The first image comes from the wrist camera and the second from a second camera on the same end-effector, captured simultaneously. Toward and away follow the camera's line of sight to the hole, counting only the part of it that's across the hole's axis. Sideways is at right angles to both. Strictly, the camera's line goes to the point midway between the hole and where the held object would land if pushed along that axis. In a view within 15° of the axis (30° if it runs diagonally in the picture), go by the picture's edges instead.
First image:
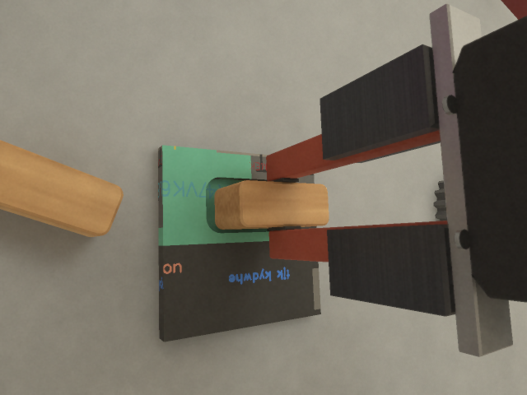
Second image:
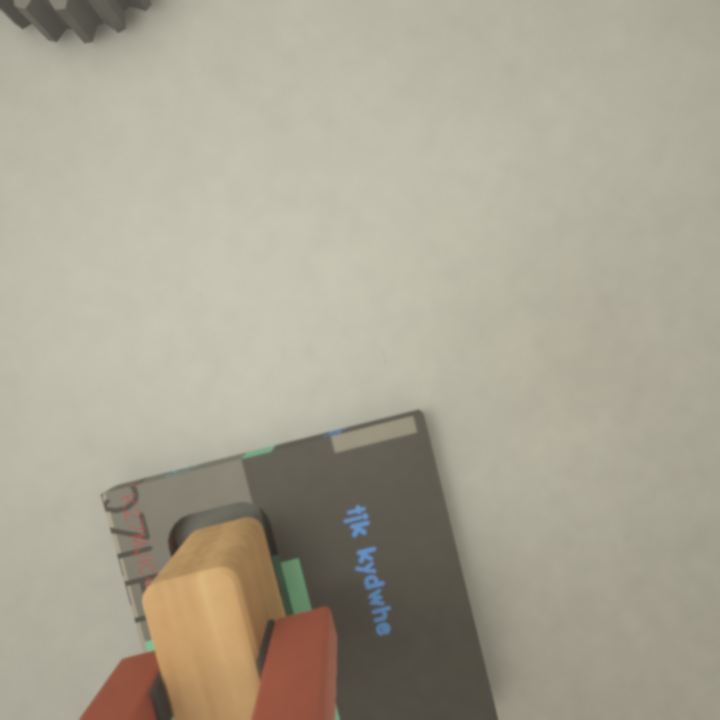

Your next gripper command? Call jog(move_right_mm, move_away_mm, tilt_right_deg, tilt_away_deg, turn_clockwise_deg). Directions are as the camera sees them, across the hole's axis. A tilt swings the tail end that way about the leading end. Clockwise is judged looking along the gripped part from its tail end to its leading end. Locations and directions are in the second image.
jog(-1.8, 1.1, 0, 0, 0)
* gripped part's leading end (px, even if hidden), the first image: (257, 209)
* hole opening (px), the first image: (256, 205)
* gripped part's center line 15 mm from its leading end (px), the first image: (272, 206)
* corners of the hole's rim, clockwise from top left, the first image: (205, 176), (298, 181), (301, 230), (206, 233)
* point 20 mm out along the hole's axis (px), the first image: (276, 201)
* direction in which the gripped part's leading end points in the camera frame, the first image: [-0.51, 0.11, 0.86]
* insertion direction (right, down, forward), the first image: [-0.51, 0.11, 0.86]
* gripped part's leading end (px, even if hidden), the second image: (245, 609)
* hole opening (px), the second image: (238, 608)
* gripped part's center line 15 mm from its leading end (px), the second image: (232, 645)
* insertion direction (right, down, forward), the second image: [-0.02, -0.03, 1.00]
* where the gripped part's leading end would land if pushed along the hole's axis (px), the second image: (246, 607)
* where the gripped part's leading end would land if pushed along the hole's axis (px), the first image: (256, 209)
